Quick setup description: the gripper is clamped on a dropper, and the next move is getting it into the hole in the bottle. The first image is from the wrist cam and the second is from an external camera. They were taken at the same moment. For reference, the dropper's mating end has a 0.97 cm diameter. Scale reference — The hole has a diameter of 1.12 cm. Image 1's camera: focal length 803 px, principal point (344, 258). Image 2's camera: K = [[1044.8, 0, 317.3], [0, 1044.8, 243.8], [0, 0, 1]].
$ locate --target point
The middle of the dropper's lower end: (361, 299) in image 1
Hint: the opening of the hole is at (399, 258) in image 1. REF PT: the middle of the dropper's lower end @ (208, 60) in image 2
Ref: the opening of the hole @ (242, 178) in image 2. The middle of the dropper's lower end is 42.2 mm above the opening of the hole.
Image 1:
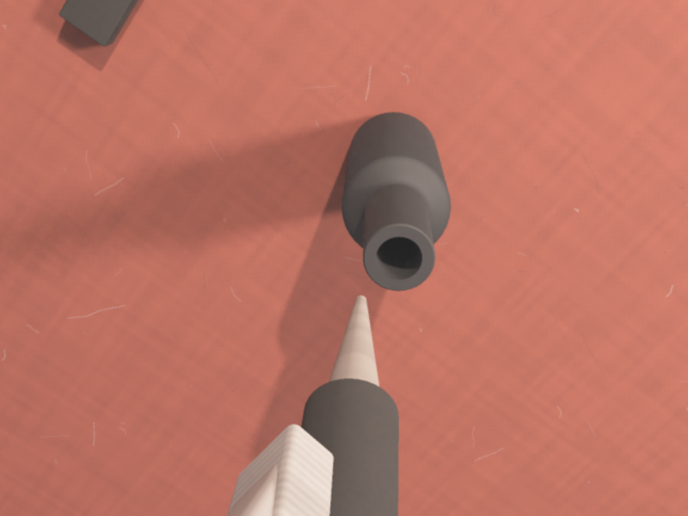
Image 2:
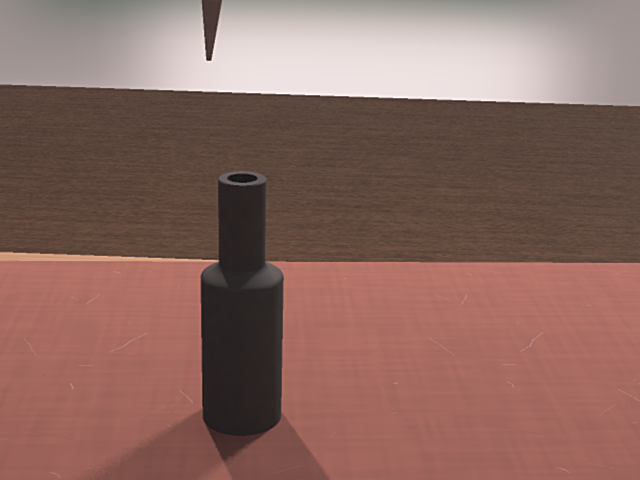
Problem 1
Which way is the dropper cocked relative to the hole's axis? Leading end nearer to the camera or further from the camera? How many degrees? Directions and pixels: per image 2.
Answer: 7° further
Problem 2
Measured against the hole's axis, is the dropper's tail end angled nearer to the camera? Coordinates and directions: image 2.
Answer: Yes
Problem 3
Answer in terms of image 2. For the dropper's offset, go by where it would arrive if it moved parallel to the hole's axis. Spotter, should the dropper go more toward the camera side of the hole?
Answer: Yes
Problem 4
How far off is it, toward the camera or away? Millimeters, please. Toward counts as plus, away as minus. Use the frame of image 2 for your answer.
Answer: -1.8 mm
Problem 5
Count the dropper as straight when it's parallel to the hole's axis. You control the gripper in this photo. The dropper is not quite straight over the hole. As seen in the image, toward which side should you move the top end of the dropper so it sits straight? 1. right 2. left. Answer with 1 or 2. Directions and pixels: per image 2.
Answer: 2
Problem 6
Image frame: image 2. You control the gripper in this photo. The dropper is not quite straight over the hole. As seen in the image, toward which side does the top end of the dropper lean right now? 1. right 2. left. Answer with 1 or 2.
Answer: 1
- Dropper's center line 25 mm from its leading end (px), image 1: (354, 383)
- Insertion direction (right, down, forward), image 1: [0.04, -0.37, 0.93]
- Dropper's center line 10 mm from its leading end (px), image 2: (210, 32)
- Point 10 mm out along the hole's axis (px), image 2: (242, 151)
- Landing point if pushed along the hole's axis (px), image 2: (210, 176)
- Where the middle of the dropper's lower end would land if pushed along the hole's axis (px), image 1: (365, 225)
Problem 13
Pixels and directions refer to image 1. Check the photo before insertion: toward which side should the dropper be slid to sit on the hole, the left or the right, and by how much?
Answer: The right, 8.0 mm
